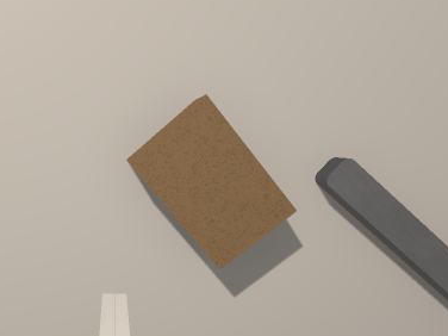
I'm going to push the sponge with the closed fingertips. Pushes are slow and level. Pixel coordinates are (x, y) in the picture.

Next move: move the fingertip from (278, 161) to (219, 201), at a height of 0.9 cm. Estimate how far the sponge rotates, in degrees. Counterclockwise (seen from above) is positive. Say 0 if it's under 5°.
-27
